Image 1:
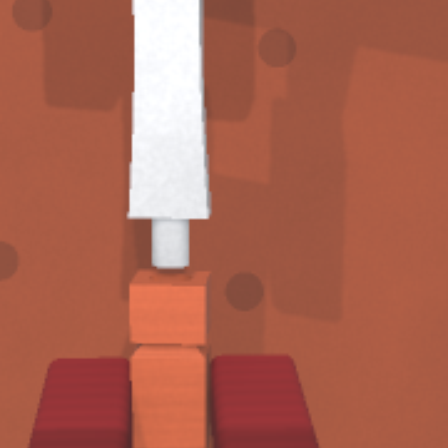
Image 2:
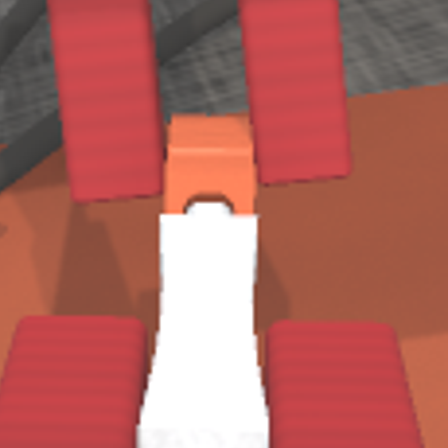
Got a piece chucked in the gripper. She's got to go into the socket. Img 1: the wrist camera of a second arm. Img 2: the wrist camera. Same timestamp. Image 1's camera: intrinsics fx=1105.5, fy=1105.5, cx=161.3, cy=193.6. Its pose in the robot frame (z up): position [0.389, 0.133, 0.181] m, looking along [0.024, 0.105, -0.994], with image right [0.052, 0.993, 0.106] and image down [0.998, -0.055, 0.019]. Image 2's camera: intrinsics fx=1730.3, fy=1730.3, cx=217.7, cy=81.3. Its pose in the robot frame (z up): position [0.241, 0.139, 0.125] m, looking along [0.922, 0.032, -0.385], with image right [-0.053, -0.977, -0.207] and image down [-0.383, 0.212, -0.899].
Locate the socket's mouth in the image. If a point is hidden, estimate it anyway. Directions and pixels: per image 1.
[170, 277]
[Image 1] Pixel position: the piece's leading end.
[170, 264]
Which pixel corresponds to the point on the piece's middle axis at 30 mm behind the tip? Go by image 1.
[168, 21]
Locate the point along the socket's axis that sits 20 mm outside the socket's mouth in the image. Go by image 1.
[169, 118]
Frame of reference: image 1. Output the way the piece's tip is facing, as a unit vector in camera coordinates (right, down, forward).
[0.01, 0.99, 0.16]
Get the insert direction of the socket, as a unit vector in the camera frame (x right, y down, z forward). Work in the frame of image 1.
[0.01, 0.99, 0.16]
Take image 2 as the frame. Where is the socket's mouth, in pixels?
[209, 211]
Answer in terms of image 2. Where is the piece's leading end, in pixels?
[209, 217]
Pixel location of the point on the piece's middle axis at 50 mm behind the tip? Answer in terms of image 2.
[204, 438]
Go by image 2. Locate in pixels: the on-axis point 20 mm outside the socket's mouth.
[207, 282]
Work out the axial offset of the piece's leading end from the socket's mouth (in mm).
1.7 mm
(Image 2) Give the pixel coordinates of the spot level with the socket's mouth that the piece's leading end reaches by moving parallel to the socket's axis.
[209, 211]
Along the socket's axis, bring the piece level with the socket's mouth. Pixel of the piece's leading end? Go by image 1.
[170, 277]
